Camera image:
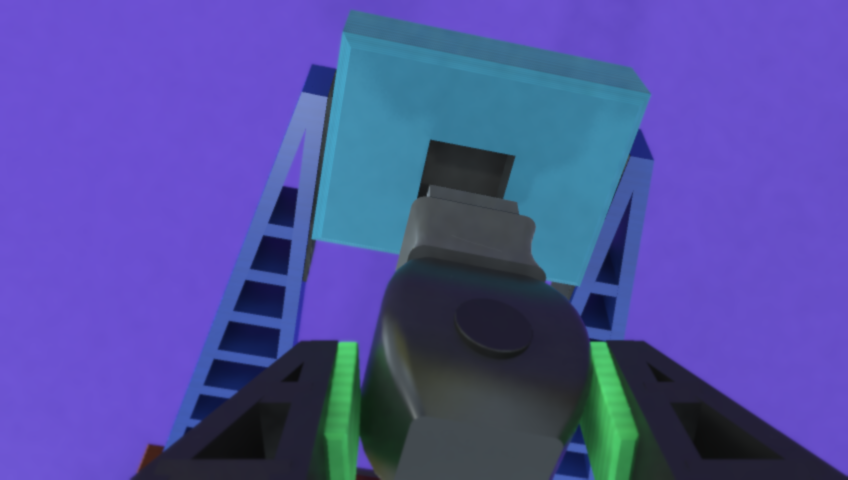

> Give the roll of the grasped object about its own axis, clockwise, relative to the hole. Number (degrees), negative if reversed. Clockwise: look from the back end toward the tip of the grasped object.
+1
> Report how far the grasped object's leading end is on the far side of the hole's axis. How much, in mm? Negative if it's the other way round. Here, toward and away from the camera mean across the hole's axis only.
+1.8
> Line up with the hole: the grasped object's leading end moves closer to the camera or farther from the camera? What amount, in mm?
1.8 mm closer
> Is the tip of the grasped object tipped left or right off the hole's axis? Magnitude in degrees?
1 degree right
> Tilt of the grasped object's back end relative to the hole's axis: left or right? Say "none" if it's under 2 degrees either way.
none
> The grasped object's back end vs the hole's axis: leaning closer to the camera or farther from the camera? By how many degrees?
2 degrees farther
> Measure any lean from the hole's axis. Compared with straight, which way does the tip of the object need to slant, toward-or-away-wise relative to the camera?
Away from the camera
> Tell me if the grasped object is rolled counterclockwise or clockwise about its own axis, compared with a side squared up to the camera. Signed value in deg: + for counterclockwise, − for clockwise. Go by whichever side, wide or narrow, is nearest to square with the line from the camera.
-17
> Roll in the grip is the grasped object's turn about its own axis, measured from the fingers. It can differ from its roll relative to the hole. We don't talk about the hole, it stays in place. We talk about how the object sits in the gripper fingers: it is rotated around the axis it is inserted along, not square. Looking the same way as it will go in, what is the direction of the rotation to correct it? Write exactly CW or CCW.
CCW
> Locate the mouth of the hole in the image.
(463,186)
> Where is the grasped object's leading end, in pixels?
(462,228)
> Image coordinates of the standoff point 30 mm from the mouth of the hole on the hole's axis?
(471,281)
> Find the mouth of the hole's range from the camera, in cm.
13.3 cm
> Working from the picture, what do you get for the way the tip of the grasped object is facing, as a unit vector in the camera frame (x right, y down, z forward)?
[0.01, -0.54, 0.84]
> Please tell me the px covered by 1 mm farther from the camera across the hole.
5.1
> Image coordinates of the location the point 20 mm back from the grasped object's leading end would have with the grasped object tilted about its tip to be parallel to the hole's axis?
(467,298)
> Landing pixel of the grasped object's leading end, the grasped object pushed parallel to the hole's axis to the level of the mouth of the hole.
(460,195)
